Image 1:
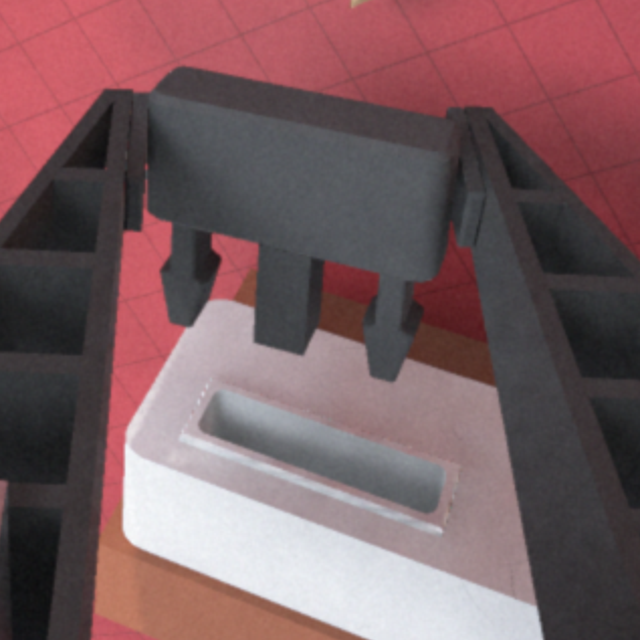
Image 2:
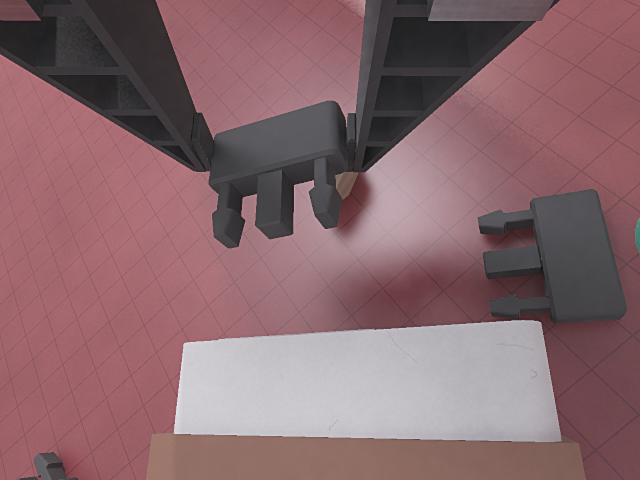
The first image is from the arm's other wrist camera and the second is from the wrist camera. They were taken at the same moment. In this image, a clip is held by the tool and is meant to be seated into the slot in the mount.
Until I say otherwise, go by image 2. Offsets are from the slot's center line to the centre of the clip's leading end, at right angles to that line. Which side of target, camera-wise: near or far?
Near.
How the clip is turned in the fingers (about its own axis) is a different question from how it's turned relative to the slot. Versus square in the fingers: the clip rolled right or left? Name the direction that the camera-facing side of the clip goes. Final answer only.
Left
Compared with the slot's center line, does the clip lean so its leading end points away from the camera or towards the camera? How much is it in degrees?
Towards, 7.1°
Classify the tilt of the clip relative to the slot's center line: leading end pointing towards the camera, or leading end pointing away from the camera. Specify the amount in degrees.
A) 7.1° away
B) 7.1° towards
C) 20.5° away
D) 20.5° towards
B
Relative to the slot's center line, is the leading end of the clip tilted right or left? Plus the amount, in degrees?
Right, 0.4°
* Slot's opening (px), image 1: (320, 448)
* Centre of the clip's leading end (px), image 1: (286, 334)
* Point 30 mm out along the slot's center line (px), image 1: (340, 301)
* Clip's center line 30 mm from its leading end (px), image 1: (299, 146)
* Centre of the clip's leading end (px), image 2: (274, 231)
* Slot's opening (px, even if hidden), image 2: (301, 338)
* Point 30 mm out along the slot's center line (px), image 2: (304, 226)
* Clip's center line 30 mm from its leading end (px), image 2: (278, 142)
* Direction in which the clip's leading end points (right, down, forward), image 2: [0.01, 0.88, -0.48]
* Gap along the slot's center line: 26.9 mm
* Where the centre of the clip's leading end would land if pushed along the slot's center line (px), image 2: (269, 335)
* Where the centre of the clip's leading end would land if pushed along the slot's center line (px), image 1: (271, 467)
